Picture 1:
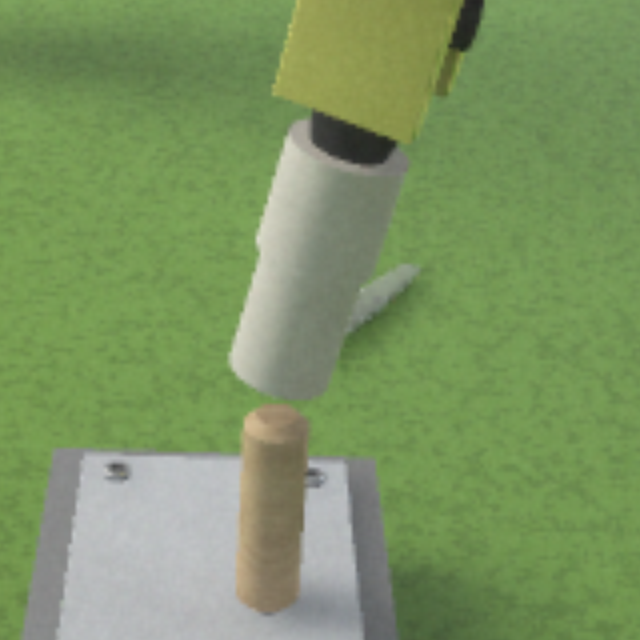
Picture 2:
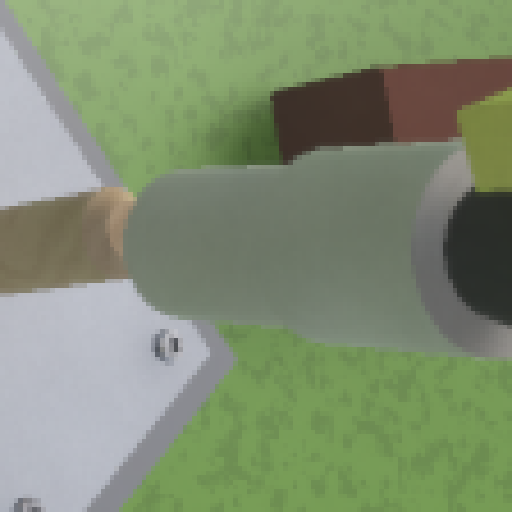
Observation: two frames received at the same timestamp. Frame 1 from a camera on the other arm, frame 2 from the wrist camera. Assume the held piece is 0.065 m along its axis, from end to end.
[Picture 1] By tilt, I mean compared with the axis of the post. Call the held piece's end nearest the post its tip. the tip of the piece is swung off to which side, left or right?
left
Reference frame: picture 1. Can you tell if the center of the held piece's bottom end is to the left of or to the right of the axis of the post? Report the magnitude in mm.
Left, 0.1 mm
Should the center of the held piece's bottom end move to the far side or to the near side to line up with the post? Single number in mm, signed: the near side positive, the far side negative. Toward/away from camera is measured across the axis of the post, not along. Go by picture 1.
2.3
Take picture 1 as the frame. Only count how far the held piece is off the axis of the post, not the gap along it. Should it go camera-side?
Yes.
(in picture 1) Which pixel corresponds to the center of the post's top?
(277, 414)
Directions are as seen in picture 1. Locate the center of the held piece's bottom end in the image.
(278, 372)
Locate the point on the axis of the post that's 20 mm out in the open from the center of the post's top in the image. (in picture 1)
(285, 278)
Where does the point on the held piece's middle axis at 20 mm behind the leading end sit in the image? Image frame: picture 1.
(320, 240)
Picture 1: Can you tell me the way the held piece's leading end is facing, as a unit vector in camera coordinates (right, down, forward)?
[-0.26, 0.89, 0.37]
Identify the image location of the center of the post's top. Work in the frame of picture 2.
(129, 231)
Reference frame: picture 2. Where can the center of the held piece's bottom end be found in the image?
(185, 244)
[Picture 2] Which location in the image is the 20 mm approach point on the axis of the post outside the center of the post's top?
(317, 200)
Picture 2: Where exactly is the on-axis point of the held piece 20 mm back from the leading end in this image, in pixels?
(355, 246)
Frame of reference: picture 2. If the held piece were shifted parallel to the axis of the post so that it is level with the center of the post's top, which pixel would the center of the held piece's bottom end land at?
(142, 250)
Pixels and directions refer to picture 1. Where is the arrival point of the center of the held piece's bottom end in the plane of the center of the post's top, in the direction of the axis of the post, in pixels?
(276, 405)
